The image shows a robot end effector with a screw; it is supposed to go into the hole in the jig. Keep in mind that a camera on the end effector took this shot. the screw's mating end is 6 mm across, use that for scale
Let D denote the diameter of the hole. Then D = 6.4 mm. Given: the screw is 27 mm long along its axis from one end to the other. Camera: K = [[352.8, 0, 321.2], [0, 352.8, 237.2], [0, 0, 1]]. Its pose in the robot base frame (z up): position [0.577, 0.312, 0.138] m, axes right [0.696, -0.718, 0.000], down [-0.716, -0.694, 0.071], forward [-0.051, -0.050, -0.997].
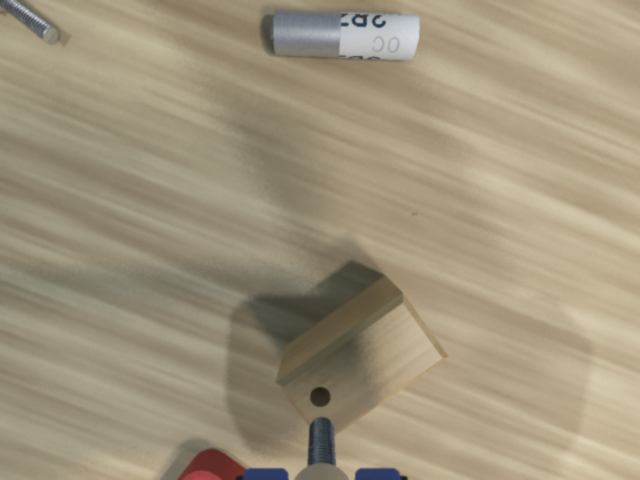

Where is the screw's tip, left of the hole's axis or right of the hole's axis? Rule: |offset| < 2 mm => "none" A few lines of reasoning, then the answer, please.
Tip at (321, 428), hole at (320, 397)
Gap along the axis ≈ 23.8 mm
Pushed straight in, it lands at (321, 380)
Its miss has a component of 1.4 px right
Scale that way ≈ 3.25 px/mm
Offset = 1.4 / 3.25 = 0.4 mm
So: none
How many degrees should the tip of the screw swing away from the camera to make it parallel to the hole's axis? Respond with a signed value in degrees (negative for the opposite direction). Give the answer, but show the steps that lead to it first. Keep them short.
If it were straight, the screw would be seen about 32° from end-on
It's seen about 30° from end-on
Its back end leans 32 - 30 = 2° toward the camera, so its tip points away from the camera
So: -2
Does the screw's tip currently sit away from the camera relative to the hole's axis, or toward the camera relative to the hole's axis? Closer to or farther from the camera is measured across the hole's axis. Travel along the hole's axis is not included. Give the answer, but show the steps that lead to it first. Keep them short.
Tip at (321, 428), hole at (320, 397)
Gap along the axis ≈ 23.8 mm
Pushed straight in, it lands at (321, 380)
Its miss has a component of 16.1 px toward the camera
Scale that way ≈ 3.14 px/mm
Offset = 16.1 / 3.14 = 5.1 mm
So: toward
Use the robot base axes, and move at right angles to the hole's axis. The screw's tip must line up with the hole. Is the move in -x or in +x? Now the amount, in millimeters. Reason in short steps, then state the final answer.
Move right ≈ -0.4 mm, along [0.69, -0.72, 0.00]
Move away from the camera ≈ 5.1 mm, along [-0.72, -0.69, 0.00]
x: -0.4 × 0.69 + 5.1 × -0.72 = -3.9 mm
So: 3.9 mm -x
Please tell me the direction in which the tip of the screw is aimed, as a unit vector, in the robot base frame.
[-0.03, -0.03, -1.00]
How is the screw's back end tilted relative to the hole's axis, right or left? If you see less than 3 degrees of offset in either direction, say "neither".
neither
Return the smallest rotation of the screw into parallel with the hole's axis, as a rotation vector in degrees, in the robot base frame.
[1, -2, 0]
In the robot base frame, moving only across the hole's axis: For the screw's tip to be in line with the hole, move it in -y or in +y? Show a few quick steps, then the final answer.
Move right ≈ -0.4 mm, along [0.69, -0.72, 0.00]
Move away from the camera ≈ 5.1 mm, along [-0.72, -0.69, 0.00]
y: -0.4 × -0.72 + 5.1 × -0.69 = -3.2 mm
So: -y
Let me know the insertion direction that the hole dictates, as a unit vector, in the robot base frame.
[0.00, 0.00, -1.00]
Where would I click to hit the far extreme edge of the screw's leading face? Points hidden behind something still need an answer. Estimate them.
(321, 439)
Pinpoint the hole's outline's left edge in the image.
(309, 397)
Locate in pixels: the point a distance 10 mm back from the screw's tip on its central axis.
(321, 455)
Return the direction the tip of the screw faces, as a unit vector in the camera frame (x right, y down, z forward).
[0.00, -0.03, 1.00]
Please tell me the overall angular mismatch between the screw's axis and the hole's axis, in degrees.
2
